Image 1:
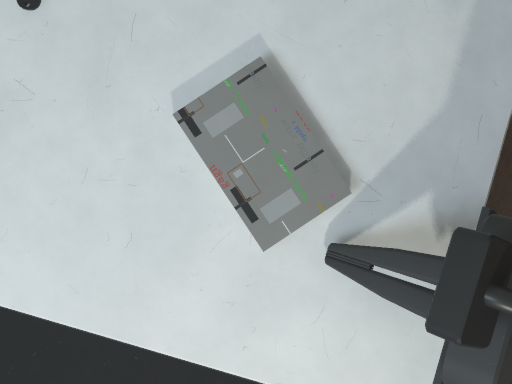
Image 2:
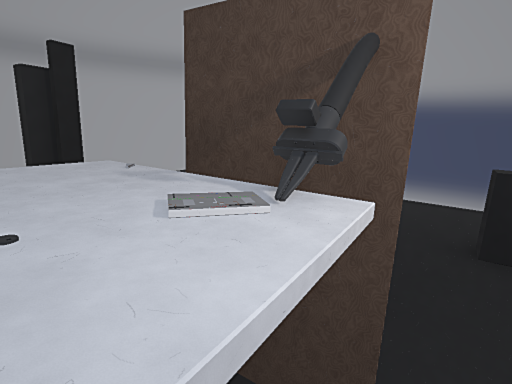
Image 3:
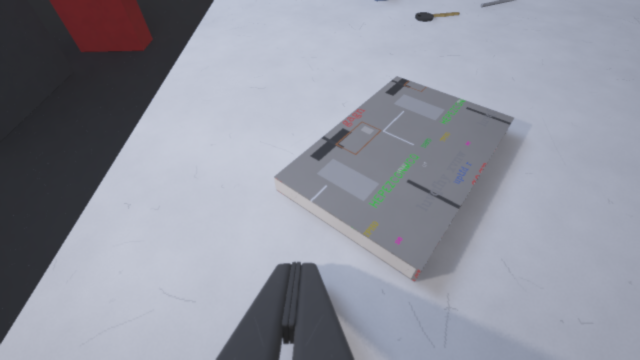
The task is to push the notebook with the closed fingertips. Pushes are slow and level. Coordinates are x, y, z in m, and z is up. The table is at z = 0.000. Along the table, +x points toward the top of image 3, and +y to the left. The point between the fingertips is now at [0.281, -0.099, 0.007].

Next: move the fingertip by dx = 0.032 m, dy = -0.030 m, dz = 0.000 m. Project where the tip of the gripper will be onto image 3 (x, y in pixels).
[359, 208]

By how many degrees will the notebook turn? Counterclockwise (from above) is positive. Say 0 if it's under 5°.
0

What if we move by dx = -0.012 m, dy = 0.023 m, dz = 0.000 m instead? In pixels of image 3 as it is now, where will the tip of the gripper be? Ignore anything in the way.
[238, 297]
